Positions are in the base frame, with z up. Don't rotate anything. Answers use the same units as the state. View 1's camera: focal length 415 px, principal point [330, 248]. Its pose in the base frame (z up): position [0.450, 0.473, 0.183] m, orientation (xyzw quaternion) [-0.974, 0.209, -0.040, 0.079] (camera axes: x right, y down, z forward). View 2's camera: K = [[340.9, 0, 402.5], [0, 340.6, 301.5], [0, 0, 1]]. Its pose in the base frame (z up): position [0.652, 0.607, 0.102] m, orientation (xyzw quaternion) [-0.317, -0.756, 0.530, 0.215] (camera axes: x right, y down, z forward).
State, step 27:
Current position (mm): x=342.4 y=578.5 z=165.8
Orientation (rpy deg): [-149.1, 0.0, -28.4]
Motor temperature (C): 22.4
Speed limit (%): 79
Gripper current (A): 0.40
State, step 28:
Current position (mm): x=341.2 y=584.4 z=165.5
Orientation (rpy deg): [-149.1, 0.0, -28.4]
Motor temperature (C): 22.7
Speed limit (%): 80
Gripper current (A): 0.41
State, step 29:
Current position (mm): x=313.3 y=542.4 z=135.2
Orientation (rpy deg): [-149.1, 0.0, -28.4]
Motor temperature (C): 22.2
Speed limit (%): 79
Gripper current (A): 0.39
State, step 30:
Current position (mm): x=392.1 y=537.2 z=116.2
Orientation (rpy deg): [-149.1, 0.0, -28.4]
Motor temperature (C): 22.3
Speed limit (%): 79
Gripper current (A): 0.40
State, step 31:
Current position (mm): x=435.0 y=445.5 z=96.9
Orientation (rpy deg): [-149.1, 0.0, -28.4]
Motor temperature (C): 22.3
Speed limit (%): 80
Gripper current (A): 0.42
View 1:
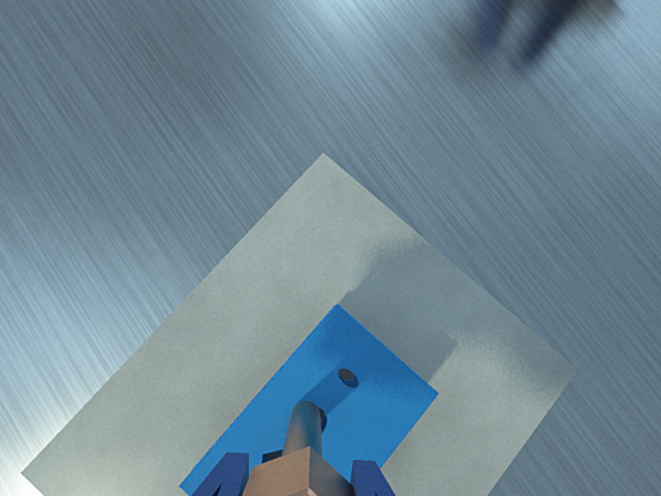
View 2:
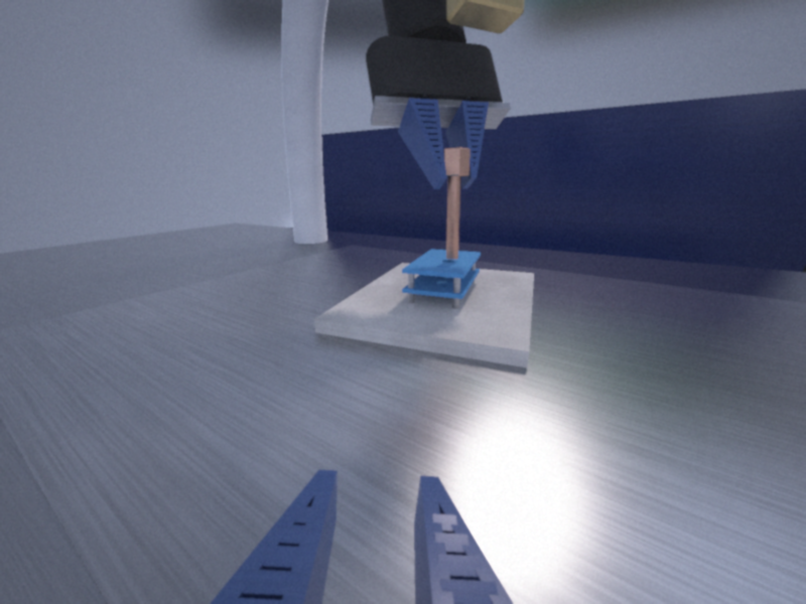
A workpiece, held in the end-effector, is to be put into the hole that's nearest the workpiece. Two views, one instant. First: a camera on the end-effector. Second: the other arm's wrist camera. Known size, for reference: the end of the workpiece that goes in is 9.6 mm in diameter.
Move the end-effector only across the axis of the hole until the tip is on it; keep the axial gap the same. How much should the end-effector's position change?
x=1.1 y=-3.1 z=0.0
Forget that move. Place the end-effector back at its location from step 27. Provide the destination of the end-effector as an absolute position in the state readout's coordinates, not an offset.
x=342.4 y=578.5 z=165.8
